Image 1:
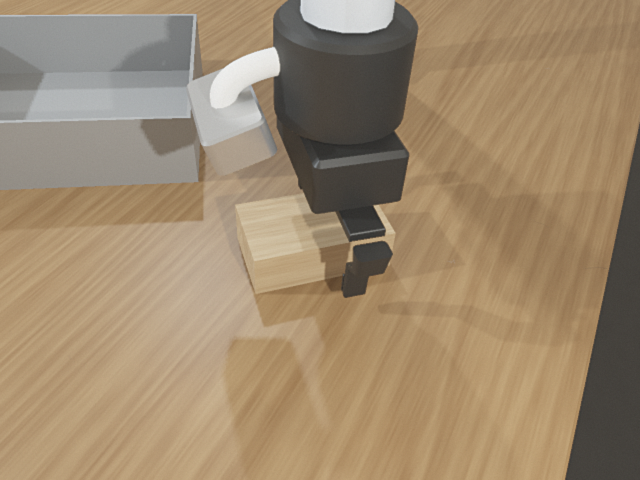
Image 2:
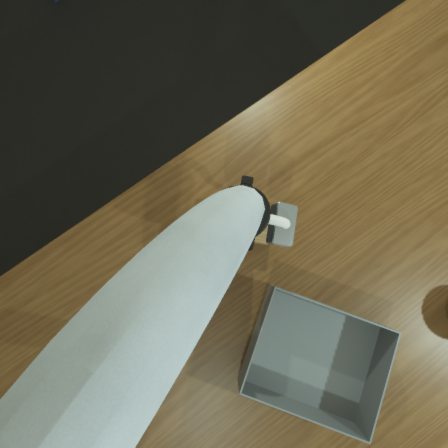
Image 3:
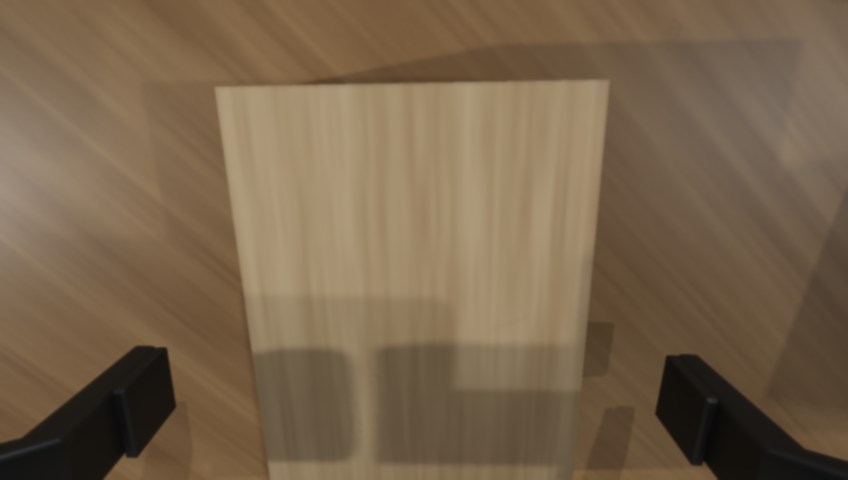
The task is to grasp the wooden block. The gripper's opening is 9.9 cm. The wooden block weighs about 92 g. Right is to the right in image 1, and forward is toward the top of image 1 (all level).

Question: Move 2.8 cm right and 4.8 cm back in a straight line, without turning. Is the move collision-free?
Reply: No.
